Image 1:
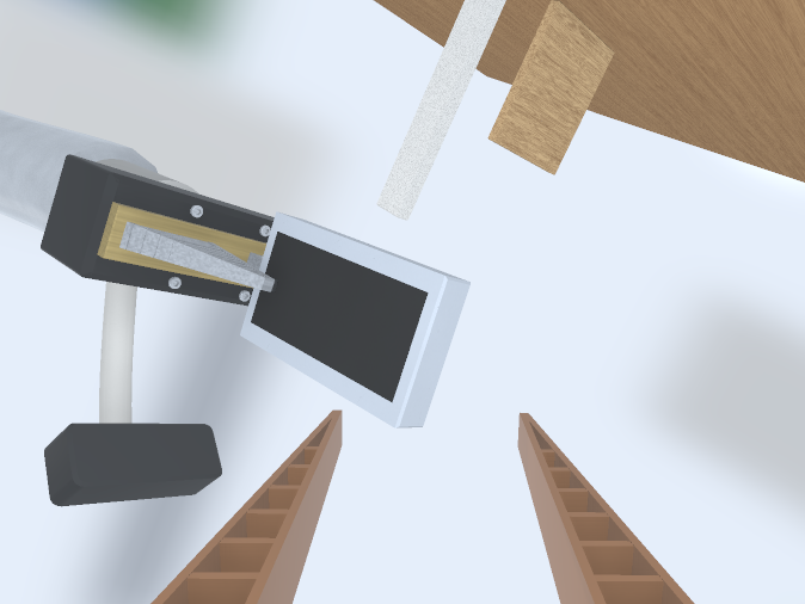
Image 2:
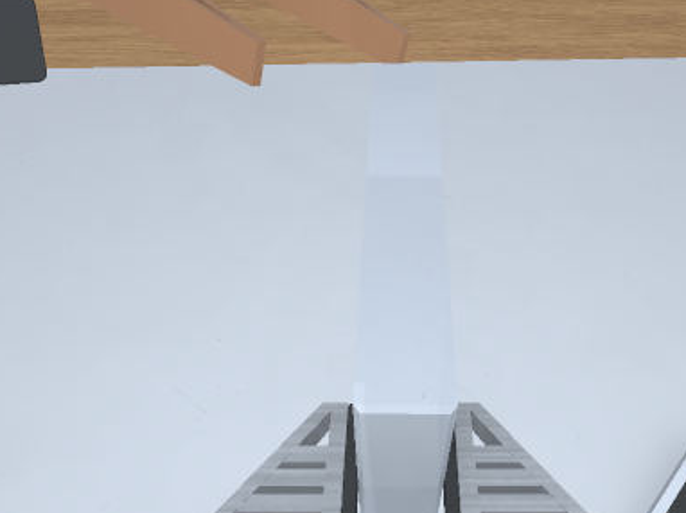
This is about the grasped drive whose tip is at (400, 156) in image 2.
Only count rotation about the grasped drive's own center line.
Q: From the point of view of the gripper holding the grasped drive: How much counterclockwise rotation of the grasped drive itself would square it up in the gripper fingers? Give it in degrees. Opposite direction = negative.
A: 1
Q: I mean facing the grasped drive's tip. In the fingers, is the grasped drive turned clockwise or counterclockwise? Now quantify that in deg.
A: counterclockwise, 1°
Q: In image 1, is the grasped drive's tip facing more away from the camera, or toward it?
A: toward
